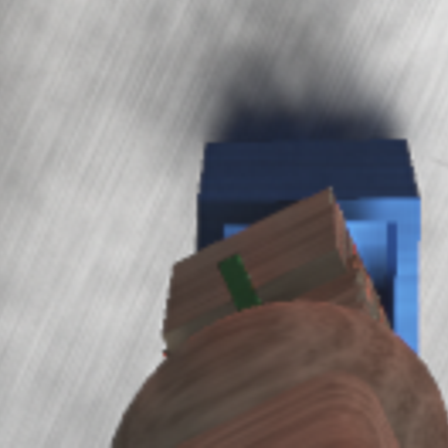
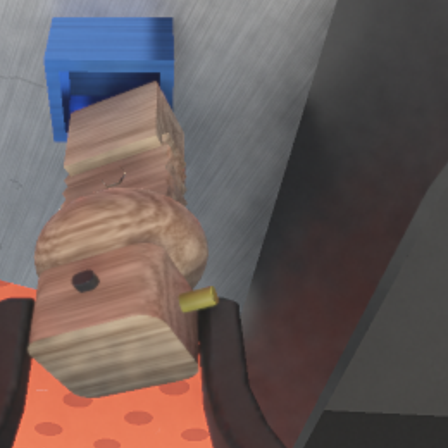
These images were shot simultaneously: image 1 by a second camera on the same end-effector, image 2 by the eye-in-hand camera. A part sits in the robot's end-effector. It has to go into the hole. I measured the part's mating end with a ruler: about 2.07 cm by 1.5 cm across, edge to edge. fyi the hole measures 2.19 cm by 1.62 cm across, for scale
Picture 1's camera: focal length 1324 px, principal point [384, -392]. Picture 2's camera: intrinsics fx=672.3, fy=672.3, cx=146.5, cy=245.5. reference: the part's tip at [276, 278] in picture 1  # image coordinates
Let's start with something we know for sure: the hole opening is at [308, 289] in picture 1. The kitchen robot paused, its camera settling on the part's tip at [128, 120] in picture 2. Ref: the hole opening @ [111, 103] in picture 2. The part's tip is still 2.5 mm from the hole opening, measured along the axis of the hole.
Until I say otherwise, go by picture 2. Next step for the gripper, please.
Swing the part's back end 3° towards the camera, pivoting on its leading end. Roll it 25° clockwise, as seen from its back end. Move the part 4.1 mm left and 2.4 mm towards the camera. Then slide it straight in.
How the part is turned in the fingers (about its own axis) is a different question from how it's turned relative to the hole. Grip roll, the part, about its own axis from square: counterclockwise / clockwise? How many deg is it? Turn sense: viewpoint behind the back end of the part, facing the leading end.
counterclockwise, 25°
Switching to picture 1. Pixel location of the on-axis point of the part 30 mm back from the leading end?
[278, 417]
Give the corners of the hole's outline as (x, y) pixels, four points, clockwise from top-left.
[219, 225], [397, 221], [395, 351], [218, 357]
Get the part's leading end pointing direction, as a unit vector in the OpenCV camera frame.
[-0.09, 0.04, 1.00]
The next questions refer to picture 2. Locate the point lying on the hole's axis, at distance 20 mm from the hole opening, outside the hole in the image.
[106, 161]
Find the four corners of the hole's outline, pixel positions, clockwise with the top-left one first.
[58, 71], [160, 72], [159, 133], [65, 132]
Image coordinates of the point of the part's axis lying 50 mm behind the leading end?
[118, 302]
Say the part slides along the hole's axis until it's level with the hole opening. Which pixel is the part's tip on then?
[128, 113]
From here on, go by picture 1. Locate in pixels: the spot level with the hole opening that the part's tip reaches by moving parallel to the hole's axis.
[276, 268]
